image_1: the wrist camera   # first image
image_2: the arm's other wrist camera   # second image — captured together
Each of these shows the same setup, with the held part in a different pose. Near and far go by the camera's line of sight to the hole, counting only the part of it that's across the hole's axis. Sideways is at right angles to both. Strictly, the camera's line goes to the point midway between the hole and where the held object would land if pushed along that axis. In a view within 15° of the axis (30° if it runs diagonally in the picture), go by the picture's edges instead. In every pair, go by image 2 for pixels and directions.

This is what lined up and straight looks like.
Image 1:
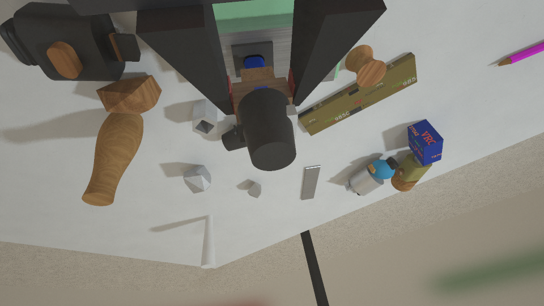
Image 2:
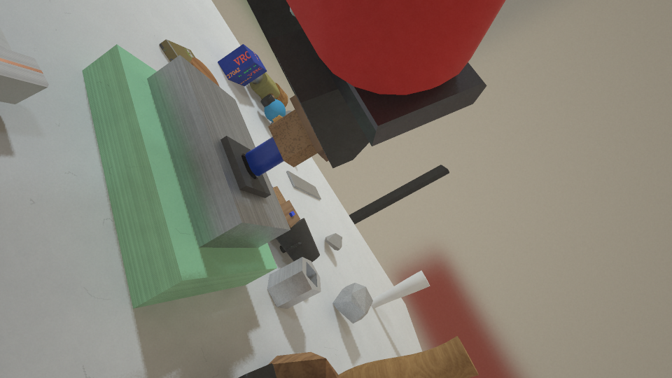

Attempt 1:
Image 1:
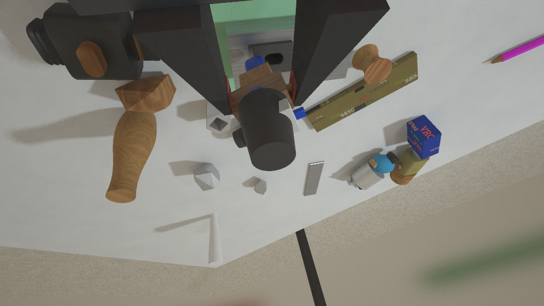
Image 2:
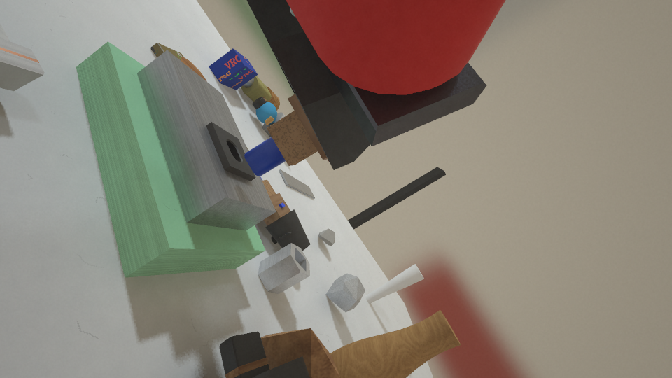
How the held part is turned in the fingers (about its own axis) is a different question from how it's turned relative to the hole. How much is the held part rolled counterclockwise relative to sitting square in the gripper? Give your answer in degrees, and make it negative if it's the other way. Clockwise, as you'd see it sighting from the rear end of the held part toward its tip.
21
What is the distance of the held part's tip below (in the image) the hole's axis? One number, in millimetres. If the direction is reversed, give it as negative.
10.1
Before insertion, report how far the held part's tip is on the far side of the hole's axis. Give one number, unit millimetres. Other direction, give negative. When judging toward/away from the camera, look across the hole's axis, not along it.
-11.2
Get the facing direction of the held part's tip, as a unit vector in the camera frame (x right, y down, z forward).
[-0.86, 0.49, 0.15]
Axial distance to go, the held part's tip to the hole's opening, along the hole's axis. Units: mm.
6.6 mm

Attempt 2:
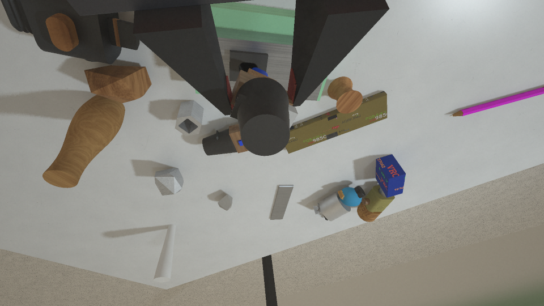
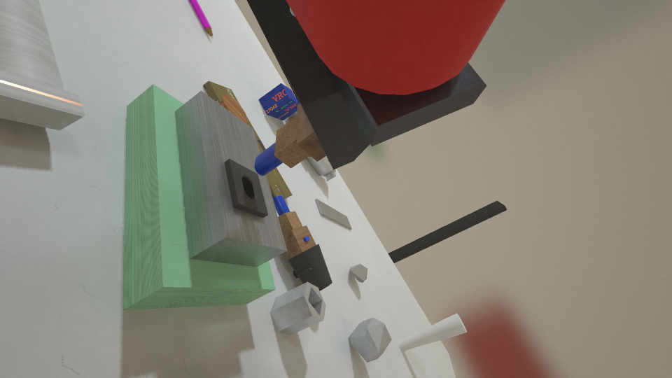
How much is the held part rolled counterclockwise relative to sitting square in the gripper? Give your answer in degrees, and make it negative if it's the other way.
-30
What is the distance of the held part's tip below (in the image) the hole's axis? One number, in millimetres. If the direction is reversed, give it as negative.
-5.8
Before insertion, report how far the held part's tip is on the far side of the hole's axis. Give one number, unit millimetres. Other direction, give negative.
3.6
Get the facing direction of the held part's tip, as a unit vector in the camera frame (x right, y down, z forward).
[-0.79, 0.47, 0.40]
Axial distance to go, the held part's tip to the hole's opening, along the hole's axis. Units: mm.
9.9 mm

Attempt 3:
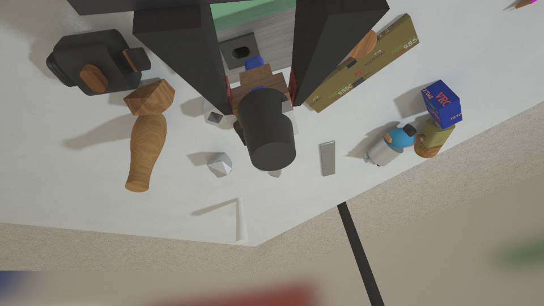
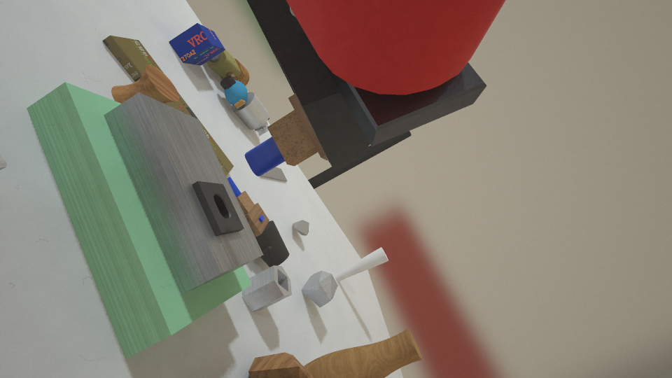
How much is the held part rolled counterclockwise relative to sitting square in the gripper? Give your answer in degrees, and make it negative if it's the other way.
13
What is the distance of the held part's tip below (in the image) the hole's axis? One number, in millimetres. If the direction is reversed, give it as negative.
-9.8
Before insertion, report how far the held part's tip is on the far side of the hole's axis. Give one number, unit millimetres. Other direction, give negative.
-1.9
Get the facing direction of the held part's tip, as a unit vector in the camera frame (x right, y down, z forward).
[-0.86, 0.49, 0.15]
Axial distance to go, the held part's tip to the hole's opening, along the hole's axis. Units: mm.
24.3 mm

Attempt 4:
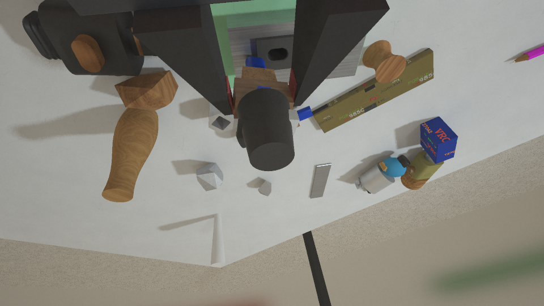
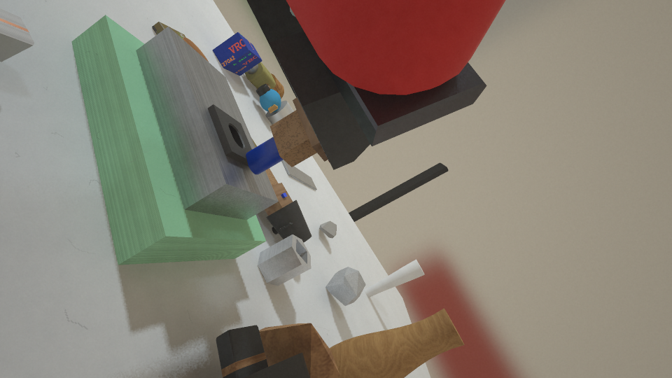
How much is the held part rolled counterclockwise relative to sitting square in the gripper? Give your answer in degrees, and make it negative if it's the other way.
-13
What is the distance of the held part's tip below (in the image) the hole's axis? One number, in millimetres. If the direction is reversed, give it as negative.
14.3
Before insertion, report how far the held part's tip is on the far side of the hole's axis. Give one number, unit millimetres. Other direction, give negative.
-6.1
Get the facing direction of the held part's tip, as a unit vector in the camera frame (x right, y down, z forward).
[-0.87, 0.48, 0.16]
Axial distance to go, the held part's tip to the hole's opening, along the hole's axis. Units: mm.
0.2 mm

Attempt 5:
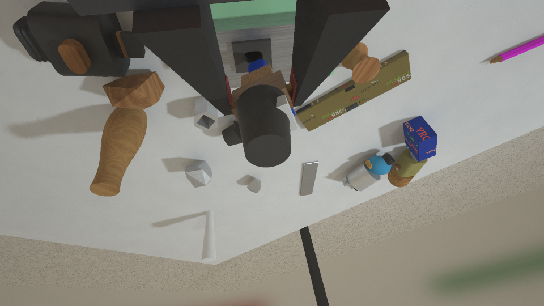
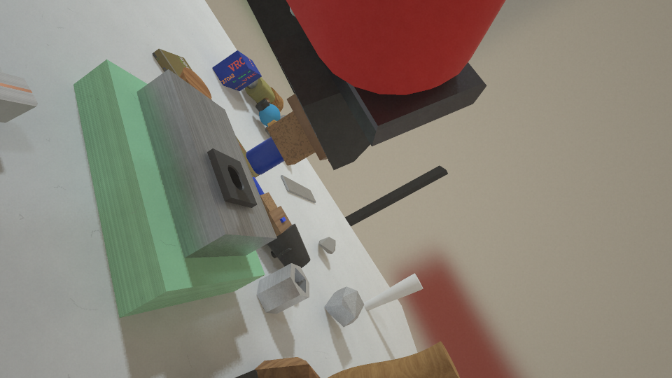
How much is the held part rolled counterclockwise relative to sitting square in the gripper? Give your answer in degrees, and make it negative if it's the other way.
20
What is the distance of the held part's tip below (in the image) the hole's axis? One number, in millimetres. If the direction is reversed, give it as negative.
-1.3
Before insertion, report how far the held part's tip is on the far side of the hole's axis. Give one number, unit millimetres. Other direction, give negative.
1.1
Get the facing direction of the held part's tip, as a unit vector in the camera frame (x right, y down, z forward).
[-0.86, 0.46, 0.24]
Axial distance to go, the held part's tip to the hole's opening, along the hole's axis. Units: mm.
10.9 mm
